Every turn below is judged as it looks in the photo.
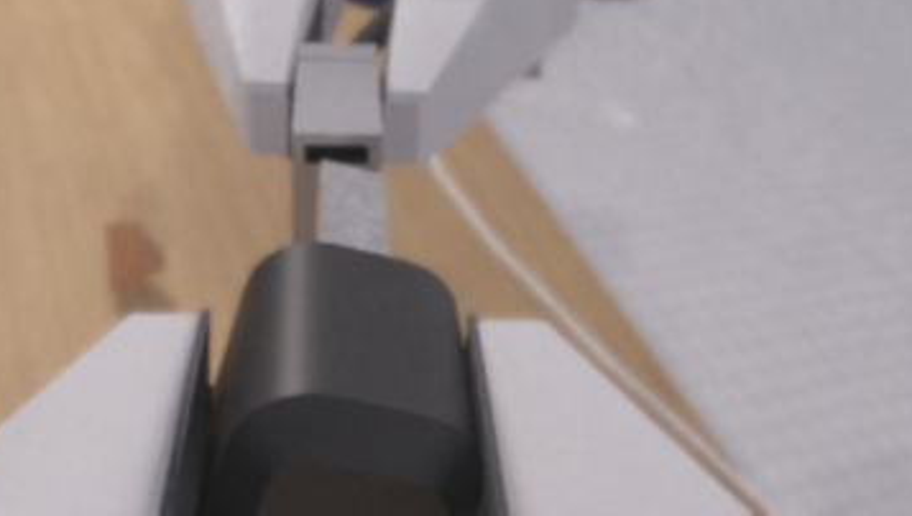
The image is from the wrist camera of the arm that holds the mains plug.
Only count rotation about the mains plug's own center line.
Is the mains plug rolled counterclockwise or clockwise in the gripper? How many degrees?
clockwise, 15 deg
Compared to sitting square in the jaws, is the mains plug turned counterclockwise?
no
